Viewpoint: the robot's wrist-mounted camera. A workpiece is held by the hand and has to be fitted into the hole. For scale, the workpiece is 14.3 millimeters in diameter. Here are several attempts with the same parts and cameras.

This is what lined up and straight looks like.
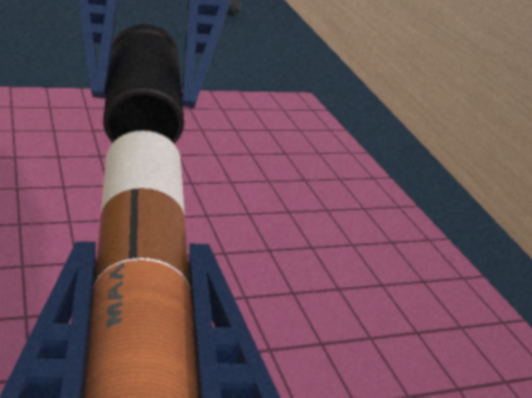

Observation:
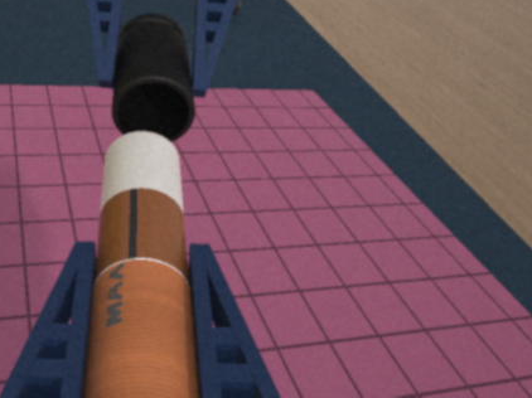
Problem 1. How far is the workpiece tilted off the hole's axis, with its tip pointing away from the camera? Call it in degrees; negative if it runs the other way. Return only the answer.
0

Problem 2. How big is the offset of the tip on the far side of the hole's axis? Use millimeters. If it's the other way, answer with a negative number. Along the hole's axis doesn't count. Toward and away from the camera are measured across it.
+4.1
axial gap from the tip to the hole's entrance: 8.9 mm

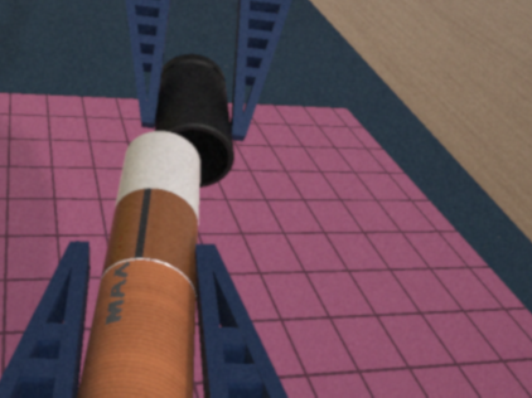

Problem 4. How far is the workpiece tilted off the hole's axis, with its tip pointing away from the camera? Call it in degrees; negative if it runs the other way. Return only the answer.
0

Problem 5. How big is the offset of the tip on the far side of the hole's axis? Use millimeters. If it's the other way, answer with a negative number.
-8.1
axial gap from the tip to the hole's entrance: 10.0 mm

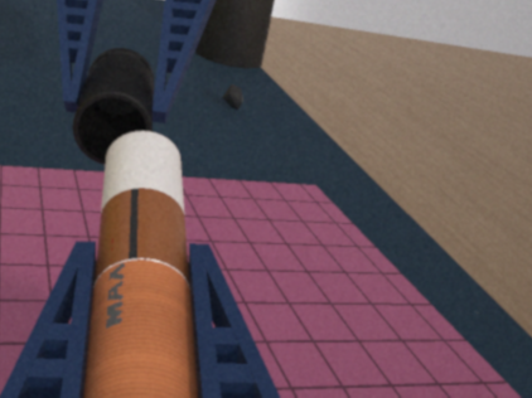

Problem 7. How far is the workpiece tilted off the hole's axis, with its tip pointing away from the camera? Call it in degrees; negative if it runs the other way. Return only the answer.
-11

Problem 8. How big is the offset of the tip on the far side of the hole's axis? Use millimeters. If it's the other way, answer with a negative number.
-1.3
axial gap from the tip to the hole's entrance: 12.5 mm

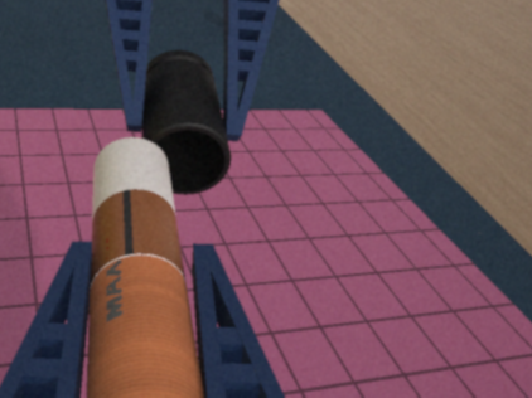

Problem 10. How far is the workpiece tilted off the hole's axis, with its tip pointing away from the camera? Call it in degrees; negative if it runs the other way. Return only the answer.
+3

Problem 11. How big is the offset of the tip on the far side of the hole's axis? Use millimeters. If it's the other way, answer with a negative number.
+0.5
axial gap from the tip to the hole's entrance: 0.6 mm

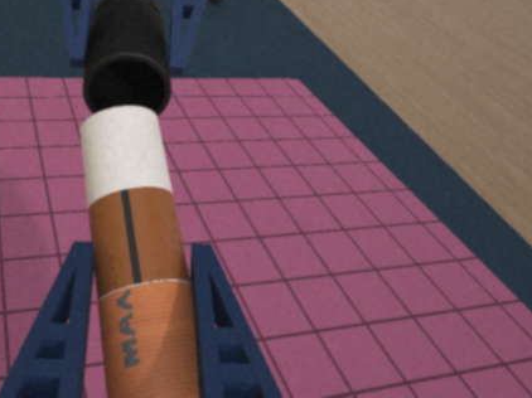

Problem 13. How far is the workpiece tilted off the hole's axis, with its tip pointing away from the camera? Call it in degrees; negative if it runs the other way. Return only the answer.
-25

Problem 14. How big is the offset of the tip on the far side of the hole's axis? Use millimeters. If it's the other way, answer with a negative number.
+2.6
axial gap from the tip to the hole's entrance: 6.0 mm

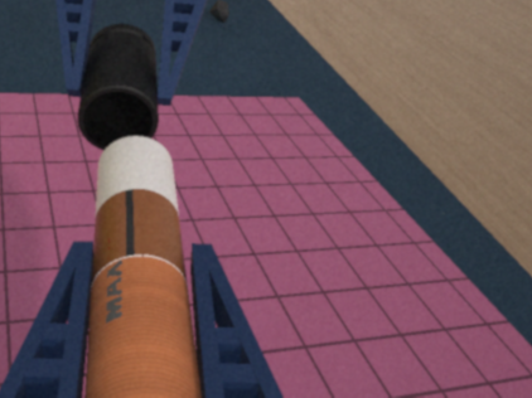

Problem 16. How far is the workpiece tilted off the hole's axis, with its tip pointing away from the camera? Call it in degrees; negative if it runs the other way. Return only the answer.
+3

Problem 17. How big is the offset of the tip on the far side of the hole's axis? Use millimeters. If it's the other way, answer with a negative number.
+1.6
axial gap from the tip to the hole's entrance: 11.4 mm

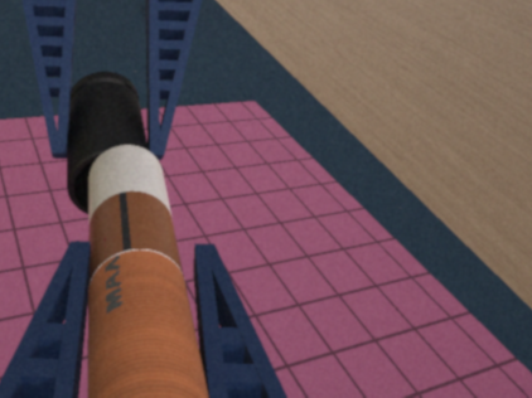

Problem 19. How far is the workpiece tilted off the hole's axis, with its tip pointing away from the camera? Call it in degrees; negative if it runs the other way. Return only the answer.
+9

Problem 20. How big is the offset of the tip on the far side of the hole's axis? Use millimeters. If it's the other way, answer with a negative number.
-2.8
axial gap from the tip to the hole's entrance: 1.2 mm
